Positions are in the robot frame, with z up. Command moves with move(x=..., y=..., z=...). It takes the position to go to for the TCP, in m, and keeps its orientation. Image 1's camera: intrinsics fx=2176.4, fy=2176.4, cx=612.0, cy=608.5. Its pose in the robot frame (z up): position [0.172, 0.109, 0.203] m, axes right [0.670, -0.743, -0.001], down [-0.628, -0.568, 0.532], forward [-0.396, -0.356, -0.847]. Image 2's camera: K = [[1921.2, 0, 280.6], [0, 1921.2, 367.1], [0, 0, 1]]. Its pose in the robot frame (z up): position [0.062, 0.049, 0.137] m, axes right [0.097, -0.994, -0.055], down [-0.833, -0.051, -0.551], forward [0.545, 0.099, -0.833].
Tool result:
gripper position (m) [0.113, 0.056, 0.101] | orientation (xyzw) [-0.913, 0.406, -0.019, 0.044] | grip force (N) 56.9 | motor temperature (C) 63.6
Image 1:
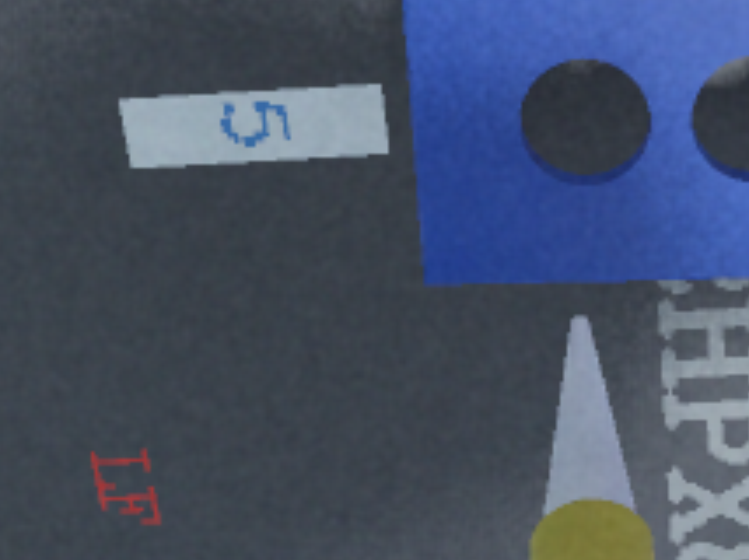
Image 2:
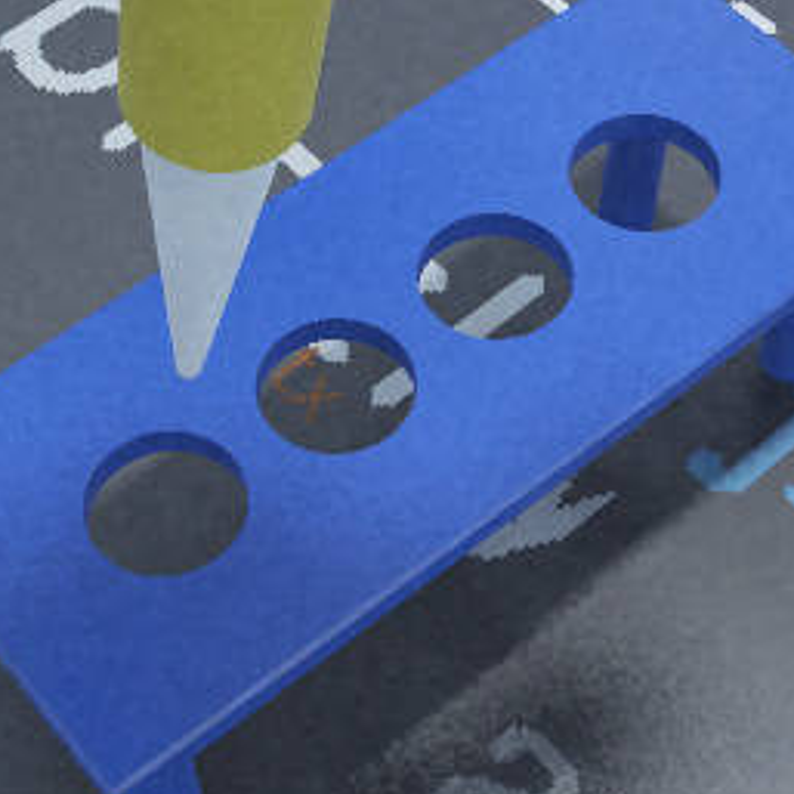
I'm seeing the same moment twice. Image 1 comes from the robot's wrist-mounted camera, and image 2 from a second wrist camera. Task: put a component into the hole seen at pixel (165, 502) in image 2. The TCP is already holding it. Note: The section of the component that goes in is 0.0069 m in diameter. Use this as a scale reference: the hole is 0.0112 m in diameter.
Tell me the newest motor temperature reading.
63.6 C

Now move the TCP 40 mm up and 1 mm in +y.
move(x=0.113, y=0.057, z=0.141)
